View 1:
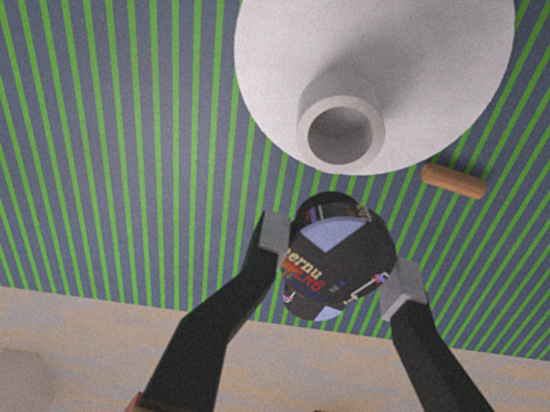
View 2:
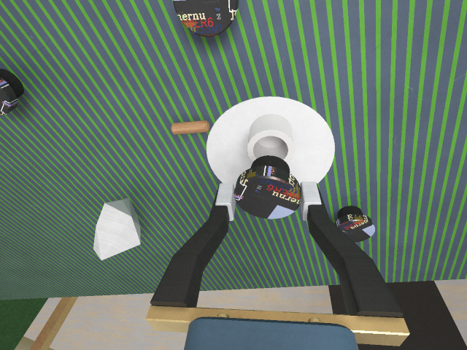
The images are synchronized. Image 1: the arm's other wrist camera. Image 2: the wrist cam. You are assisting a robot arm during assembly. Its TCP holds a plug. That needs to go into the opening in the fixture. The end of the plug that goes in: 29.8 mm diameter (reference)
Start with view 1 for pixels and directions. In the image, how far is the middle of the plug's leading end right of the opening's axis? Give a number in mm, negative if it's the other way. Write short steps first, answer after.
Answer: Leading end at (328, 218), opening at (340, 137)
Gap along the axis ≈ 44.2 mm
Pushed straight in, it lands at (325, 161)
Its miss has a component of 16.3 px left
Scale that way ≈ 2.12 px/mm
Offset = 16.3 / 2.12 = 7.7 mm
Answer: -7.7
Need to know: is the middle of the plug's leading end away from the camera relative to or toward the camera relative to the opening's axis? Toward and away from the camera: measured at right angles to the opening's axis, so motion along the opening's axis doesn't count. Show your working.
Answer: View 1: leading end at (328, 218), opening at (340, 137)
View 2: leading end at (270, 170), opening at (270, 150)
Let g be the gap along the axis, d the offset away from view 1's camera, and s the offset to the right in view 1
s ≈ -7.7 mm
In view 1 it looks 32.0 mm out along the axis: 0.48 g + 0.88 d + 0.03 s = 32.0
In view 2 it looks 13.6 mm out along the axis: 0.58 g - 0.7 d + 0.42 s = 13.6
Solving: g = 44.2 mm, d = 12.5 mm
Answer: away
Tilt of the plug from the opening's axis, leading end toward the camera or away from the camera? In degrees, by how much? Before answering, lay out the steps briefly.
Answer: If it were straight, the plug would be seen about 39° from end-on
It's seen about 38° from end-on
Its back end leans 39 - 38 = 1° toward the camera, so its leading end points away from the camera
Answer: 1 degree away
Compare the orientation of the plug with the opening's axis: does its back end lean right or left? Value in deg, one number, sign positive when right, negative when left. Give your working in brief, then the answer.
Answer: Leading end at (328, 218)
20 mm back along its center line: (335, 251)
If it were straight, that would be at (330, 252)
The difference has a component of 5.7 px right
At about 2.72 px/mm, that's 5.7 / 2.72 = 2.1 mm
Its back end leans asin(2.1 / 20) = 6° that way, so its leading end points left
Answer: 6
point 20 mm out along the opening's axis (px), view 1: (342, 159)
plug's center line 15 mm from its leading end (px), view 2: (268, 185)
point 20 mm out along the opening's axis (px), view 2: (270, 165)
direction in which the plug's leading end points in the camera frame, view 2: [0.19, -0.69, 0.70]
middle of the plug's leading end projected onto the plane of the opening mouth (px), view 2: (270, 136)
